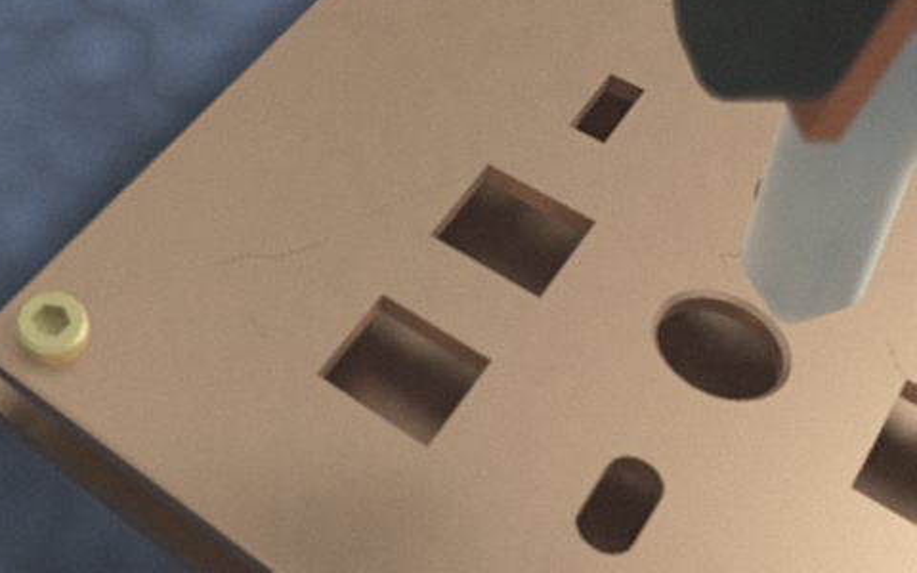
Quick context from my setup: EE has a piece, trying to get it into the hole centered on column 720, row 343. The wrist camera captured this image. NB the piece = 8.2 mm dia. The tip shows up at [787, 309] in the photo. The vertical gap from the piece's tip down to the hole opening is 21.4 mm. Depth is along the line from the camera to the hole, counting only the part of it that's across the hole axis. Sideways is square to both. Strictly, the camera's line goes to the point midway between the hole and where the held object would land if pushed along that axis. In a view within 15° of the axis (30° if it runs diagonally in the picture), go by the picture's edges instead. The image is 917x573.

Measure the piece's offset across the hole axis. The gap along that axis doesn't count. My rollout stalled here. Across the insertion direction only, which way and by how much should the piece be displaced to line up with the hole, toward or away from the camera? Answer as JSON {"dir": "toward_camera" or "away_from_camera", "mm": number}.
{"dir": "away_from_camera", "mm": 11.3}
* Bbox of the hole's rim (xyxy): [657, 293, 785, 396]
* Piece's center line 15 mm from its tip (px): [836, 170]
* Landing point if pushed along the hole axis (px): [707, 455]
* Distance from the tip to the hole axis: 11.7 mm
